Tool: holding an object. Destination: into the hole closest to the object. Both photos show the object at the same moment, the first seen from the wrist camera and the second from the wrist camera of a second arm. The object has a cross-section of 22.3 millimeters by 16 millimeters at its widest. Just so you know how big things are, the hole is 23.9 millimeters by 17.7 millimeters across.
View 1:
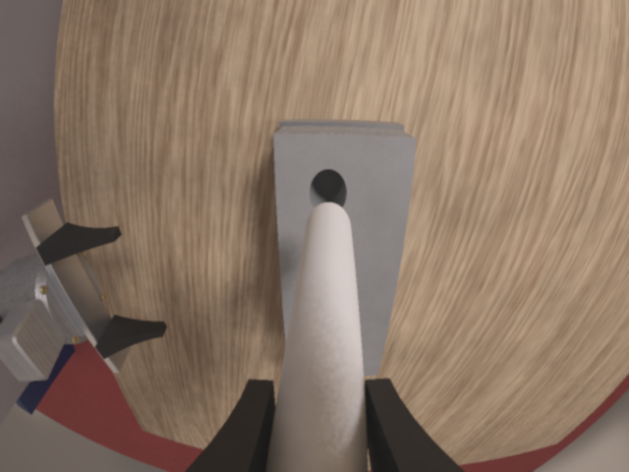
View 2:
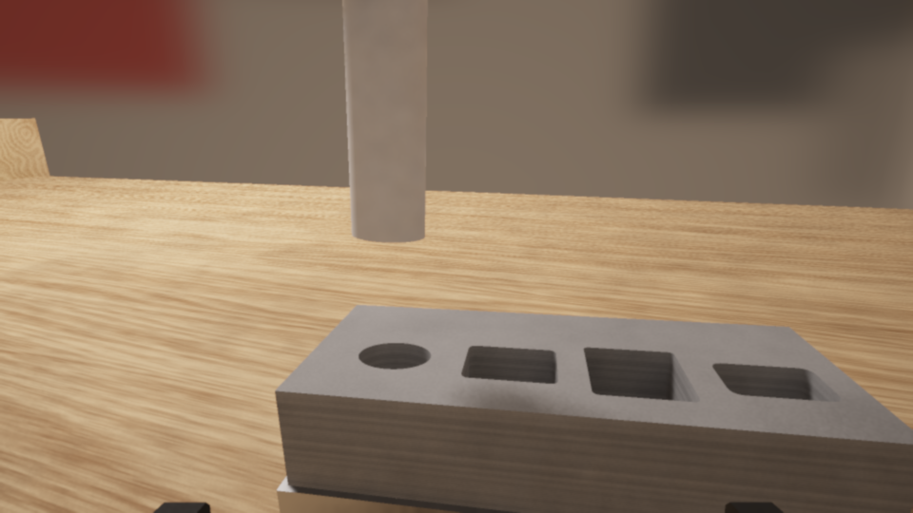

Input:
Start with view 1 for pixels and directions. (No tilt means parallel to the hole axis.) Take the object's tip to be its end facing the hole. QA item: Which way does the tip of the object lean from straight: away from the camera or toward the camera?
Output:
The tip leans 3° toward the camera.
